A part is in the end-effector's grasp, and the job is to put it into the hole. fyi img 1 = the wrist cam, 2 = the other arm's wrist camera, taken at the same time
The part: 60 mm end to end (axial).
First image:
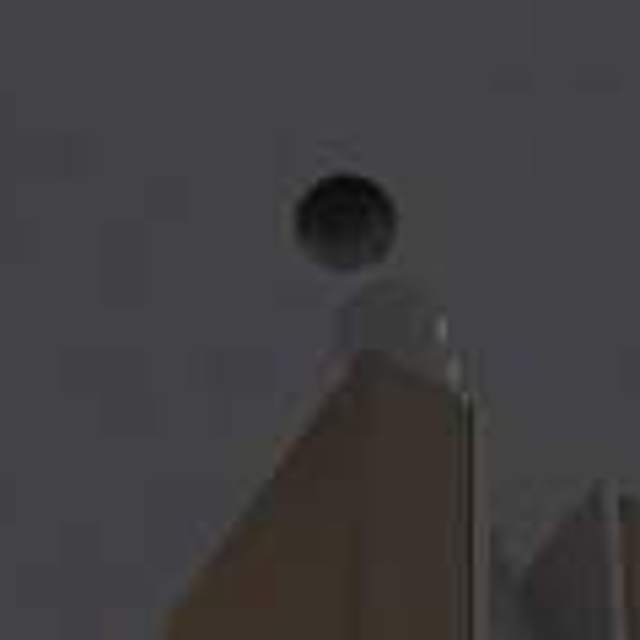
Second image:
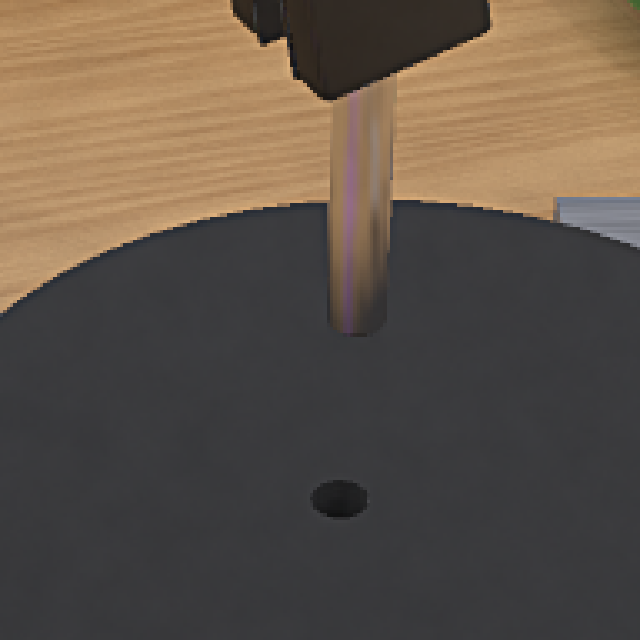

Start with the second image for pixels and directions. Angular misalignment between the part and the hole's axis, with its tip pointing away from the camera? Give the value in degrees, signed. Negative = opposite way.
0

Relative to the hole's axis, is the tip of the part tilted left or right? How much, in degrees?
0°

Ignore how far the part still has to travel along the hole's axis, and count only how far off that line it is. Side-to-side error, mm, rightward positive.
1.1 mm
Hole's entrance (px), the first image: (345, 223)
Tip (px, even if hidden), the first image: (386, 329)
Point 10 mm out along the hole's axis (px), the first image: (357, 273)
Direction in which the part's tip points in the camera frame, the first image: [-0.12, -0.42, 0.90]
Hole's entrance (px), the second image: (340, 499)
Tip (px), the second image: (356, 322)
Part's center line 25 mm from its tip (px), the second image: (363, 109)
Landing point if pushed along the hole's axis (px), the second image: (350, 496)
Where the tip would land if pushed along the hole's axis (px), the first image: (357, 207)
